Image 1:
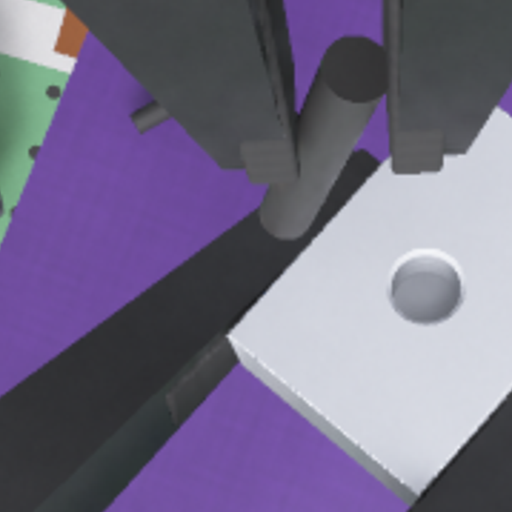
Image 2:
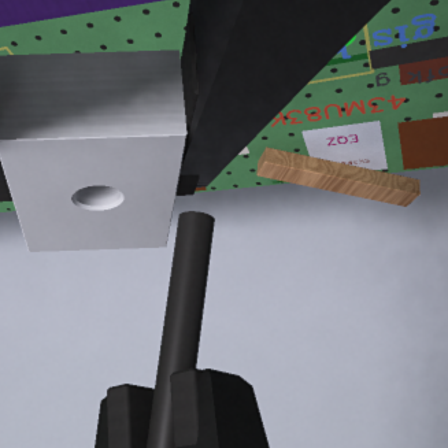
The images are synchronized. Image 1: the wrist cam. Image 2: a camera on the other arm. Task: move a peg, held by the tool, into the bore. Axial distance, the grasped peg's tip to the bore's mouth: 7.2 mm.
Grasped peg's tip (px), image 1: [285, 213]
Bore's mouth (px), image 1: [426, 286]
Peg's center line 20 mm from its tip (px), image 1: [313, 157]
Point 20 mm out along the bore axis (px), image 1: [430, 233]
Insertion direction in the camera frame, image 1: [0.01, 0.24, 0.97]
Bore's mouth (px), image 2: [97, 198]
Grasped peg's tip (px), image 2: [196, 218]
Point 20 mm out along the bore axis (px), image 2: [101, 303]
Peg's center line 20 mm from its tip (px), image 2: [181, 333]
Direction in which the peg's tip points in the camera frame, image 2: [0.15, -0.96, 0.23]
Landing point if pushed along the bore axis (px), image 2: [193, 180]
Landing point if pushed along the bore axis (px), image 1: [290, 233]
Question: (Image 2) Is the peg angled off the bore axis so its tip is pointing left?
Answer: No
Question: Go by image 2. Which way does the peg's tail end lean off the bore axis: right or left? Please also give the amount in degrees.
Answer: 11° left
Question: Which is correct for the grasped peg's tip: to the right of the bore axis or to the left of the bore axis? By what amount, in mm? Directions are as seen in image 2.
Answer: 17.1 mm right
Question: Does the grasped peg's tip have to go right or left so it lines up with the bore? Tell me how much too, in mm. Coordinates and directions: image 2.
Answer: 17.1 mm left
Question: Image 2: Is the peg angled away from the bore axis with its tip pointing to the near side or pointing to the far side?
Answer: Near side
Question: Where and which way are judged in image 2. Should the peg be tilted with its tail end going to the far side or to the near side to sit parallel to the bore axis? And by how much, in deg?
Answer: 6° to the near side
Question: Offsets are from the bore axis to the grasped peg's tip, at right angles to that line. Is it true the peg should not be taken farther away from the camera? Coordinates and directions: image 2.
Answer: No
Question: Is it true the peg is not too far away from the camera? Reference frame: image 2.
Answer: Yes
